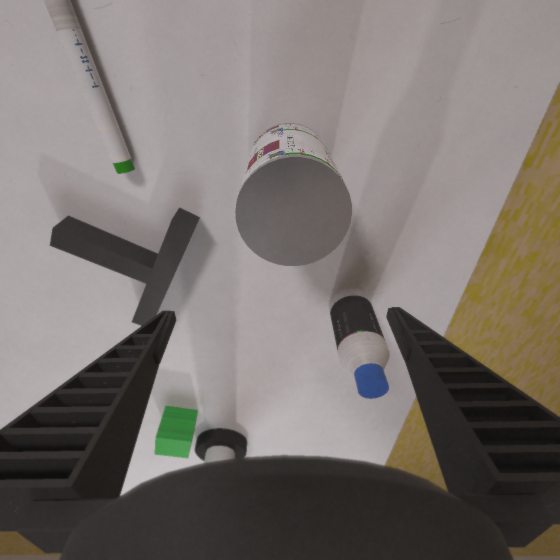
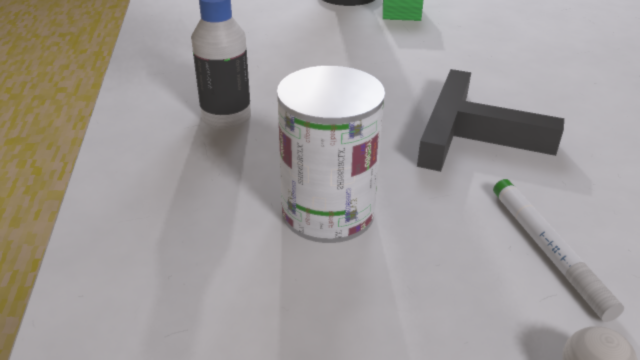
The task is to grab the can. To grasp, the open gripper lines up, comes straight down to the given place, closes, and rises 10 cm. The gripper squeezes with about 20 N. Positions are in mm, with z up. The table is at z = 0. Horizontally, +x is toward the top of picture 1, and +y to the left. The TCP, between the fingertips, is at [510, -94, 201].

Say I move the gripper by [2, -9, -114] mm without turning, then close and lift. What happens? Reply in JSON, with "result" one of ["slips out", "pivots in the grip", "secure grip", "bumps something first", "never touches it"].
{"result": "secure grip"}

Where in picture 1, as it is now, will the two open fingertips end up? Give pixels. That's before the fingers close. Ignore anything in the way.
[231, 203] and [354, 201]

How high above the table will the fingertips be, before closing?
86 mm

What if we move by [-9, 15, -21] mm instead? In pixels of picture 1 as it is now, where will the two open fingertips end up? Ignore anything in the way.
[158, 299] and [339, 297]

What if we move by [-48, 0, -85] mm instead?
[219, 285] and [340, 284]
